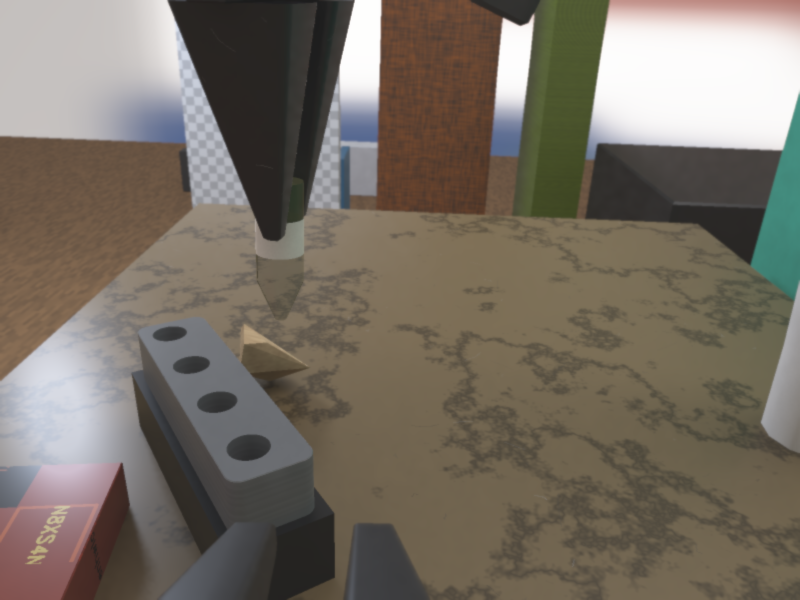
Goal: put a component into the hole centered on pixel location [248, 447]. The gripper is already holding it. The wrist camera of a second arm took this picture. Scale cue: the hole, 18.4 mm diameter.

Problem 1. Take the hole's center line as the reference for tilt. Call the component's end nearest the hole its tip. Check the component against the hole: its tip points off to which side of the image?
Left
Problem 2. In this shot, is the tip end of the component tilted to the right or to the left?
It's tilted to the left.
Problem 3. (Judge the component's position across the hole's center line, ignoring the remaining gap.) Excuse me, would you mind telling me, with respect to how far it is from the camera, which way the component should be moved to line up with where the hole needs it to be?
Farther from the camera
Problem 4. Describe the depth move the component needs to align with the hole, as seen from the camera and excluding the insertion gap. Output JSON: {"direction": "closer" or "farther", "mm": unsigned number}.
{"direction": "farther", "mm": 7}
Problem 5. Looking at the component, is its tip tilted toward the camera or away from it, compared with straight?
toward
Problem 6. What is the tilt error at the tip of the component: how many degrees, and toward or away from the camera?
2° toward the camera
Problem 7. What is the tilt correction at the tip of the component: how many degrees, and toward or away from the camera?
2° away from the camera
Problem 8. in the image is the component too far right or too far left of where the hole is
too far right
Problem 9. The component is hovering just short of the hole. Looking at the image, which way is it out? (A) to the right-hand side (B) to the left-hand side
A
